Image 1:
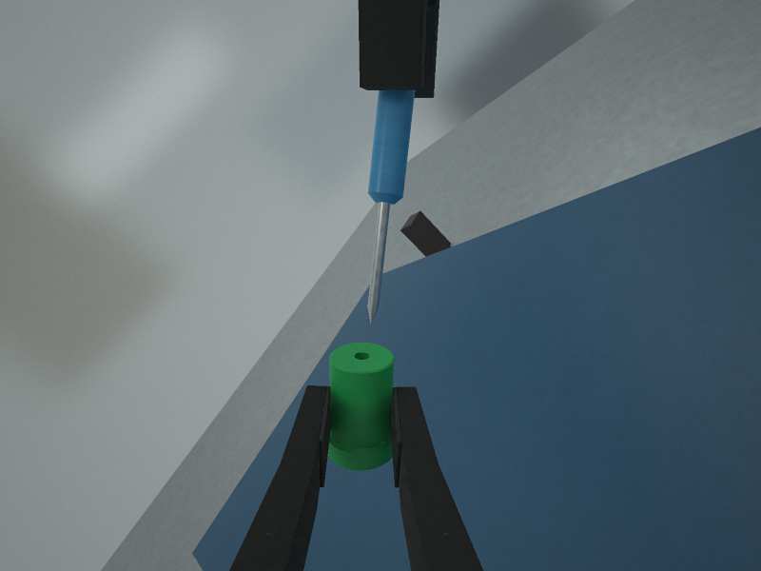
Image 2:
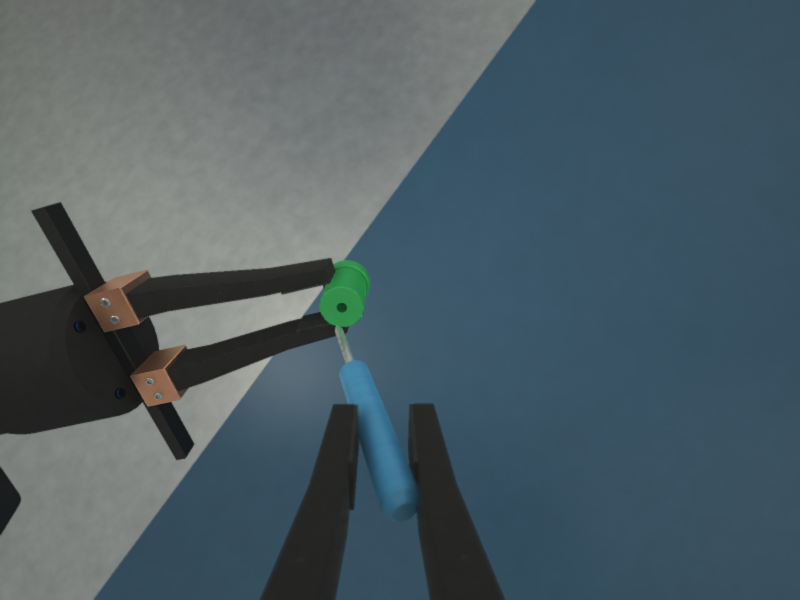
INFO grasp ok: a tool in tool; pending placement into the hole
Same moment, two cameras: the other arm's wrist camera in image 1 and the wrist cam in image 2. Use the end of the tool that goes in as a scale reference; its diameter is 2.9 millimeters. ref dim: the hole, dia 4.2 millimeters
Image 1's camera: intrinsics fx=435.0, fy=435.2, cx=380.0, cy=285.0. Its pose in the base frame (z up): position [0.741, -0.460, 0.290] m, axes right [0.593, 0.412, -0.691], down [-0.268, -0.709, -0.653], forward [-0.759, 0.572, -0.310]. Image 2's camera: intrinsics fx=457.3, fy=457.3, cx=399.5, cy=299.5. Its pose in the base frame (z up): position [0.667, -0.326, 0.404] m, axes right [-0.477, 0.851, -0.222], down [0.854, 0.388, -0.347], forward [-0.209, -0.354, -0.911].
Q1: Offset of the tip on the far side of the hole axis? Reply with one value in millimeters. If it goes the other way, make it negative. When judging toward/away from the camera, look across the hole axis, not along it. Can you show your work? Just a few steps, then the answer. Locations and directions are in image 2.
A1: Image 2: tip at (336, 325), hole at (341, 307)
Image 1: tip at (371, 323), hole at (362, 355)
Let g be the gap along the axis, d the offset away from image 2's camera, and s the offset to the right in image 2
s ≈ -0.4 mm
In image 2 it looks 6.9 mm out along the axis: 0.41 g + 0.91 d = 6.9
In image 1 it looks 8.3 mm out along the axis: 0.89 g - 0.22 d + 0.41 s = 8.3
Solving: g = 10.2 mm, d = 3.0 mm
=> 3.0

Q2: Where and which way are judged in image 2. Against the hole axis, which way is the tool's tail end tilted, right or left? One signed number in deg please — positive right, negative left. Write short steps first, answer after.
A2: Tip at (336, 325)
50 mm back along its center line: (365, 405)
If it were straight, that would be at (319, 405)
The difference has a component of 45.7 px right
At about 3.62 px/mm, that's 45.7 / 3.62 = 12.6 mm
Its tail end leans asin(12.6 / 50) = 15° that way, so its tip points left
=> 15
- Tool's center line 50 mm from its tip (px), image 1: (392, 127)
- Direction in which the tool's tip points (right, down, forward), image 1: [-0.11, 0.99, 0.08]
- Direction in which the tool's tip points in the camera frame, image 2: [-0.28, -0.40, 0.87]
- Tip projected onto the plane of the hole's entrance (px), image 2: (339, 314)
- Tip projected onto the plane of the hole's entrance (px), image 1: (370, 359)

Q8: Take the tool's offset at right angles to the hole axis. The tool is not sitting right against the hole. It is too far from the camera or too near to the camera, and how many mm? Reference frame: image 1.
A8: Too near to the camera, by 1.7 mm.
